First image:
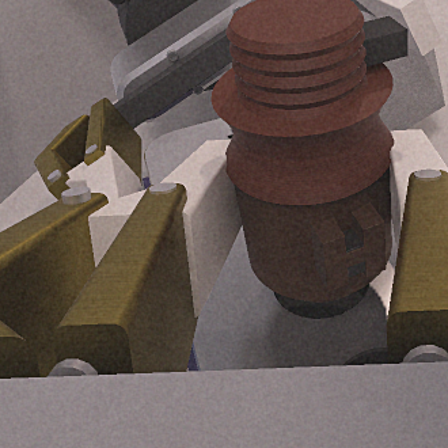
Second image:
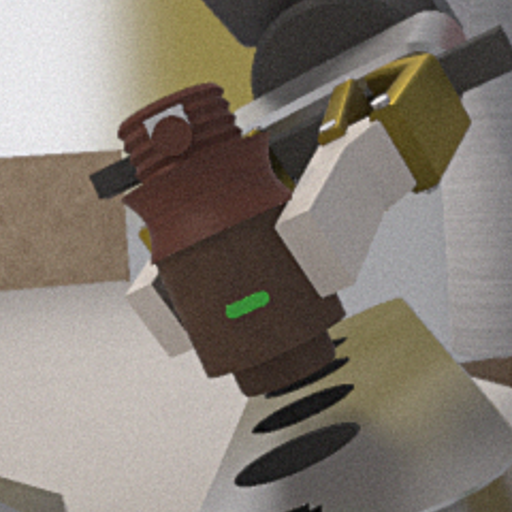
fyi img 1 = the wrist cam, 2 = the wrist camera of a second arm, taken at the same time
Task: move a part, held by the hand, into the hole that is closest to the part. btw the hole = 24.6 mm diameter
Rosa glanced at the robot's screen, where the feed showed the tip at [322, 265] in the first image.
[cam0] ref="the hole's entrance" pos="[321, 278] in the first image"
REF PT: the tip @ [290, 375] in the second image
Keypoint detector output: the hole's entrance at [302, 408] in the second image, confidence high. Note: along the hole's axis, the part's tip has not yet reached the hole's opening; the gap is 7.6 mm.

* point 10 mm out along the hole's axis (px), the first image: [318, 250]
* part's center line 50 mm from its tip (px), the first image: [303, 93]
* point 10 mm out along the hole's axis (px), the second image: [284, 368]
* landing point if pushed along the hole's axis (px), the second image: [304, 404]
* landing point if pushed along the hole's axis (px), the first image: [325, 287]

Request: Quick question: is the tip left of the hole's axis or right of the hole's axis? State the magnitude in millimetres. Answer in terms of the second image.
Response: right, 0.6 mm

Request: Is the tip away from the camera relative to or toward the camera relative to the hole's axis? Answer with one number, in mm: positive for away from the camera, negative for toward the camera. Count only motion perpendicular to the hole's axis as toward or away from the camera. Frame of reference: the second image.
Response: 3.2
